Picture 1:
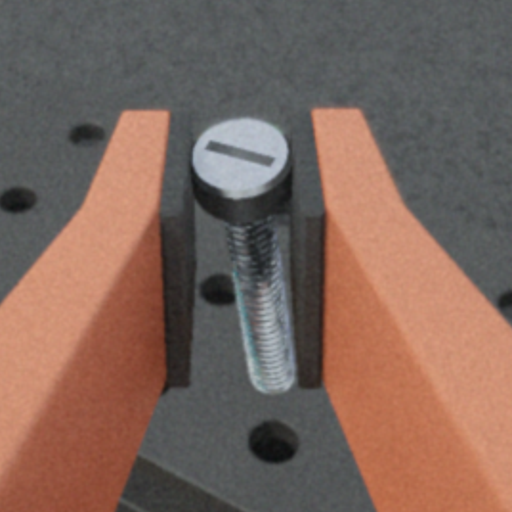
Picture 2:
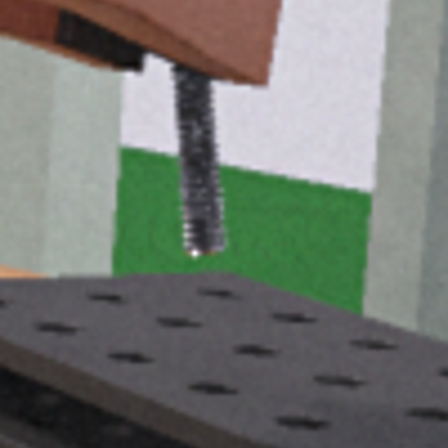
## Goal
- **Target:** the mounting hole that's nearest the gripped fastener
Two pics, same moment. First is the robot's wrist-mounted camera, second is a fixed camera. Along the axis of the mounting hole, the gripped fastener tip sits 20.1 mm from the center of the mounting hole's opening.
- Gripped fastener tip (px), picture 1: [273, 376]
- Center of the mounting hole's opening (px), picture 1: [273, 440]
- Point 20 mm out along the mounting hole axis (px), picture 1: [276, 349]
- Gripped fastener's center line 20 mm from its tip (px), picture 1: [259, 286]
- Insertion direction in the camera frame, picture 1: [0.04, 0.80, 0.59]
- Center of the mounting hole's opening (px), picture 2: [213, 387]
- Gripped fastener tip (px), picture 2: [205, 250]
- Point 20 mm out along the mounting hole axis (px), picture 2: [224, 248]
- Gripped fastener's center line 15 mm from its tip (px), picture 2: [197, 144]
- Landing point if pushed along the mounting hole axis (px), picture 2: [195, 392]
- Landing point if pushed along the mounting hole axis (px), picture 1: [270, 467]
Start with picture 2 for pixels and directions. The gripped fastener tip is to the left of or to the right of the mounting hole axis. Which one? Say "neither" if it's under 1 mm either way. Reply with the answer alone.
Left
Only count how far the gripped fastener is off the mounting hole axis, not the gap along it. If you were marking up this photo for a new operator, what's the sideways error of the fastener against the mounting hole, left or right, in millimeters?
Left, 2.6 mm
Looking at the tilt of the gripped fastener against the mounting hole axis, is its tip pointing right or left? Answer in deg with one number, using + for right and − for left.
8.5
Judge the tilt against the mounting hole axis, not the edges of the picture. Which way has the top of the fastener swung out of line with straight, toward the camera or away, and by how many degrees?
Toward the camera, 4.2°
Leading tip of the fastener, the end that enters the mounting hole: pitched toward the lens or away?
Away
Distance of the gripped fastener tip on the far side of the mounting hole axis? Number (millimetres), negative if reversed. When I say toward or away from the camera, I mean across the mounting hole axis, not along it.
-3.9
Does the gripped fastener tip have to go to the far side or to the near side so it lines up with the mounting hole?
Far side
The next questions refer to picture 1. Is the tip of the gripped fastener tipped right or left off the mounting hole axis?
Right
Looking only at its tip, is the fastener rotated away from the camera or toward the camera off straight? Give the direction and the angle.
Away from the camera, 7.8°
